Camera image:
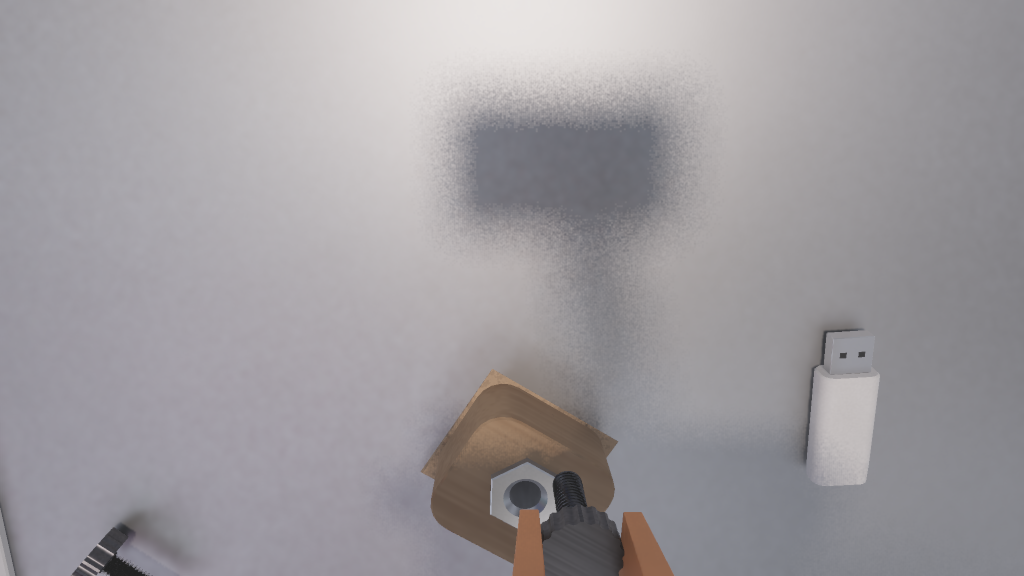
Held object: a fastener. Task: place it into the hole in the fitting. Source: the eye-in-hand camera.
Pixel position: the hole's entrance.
[525, 498]
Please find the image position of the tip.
[567, 483]
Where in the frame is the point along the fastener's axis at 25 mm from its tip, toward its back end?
[578, 546]
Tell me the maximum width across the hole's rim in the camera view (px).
32 px
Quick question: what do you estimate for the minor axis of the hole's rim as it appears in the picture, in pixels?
28 px
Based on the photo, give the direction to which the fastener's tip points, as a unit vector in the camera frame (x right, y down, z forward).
[-0.01, -0.26, 0.96]
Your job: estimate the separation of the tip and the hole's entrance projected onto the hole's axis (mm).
11.9 mm
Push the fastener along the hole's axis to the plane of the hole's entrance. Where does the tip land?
[562, 459]
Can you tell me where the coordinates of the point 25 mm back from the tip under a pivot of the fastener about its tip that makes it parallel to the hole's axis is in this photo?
[578, 546]
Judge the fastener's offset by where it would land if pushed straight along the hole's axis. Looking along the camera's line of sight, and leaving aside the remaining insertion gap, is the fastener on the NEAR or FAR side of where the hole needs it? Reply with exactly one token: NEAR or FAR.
NEAR
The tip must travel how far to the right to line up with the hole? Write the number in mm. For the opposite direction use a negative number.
-11.9
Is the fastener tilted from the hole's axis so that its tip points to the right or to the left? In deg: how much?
0 degrees
